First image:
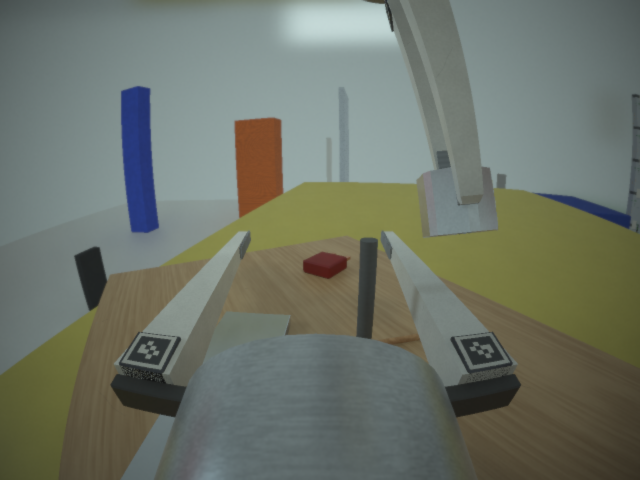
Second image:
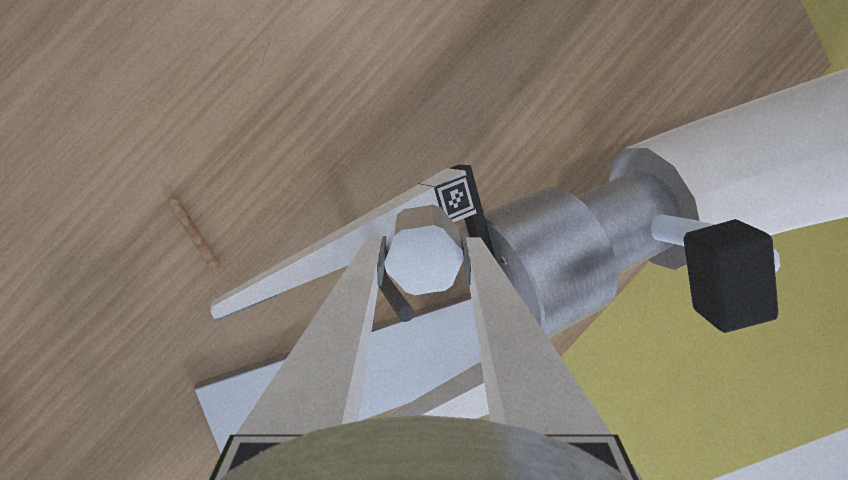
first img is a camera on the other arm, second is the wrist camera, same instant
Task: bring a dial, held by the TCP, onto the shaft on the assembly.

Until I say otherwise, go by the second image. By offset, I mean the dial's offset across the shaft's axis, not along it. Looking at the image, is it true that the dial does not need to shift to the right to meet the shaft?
Yes

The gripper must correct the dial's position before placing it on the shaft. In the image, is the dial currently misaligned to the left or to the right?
To the right

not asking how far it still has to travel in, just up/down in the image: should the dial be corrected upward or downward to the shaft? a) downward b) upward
a

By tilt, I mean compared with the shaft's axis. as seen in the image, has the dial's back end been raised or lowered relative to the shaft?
it's been lowered.

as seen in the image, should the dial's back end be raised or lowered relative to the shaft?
it should be raised.

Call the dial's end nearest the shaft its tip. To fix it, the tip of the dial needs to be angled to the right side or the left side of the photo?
It needs to be angled to the left side.
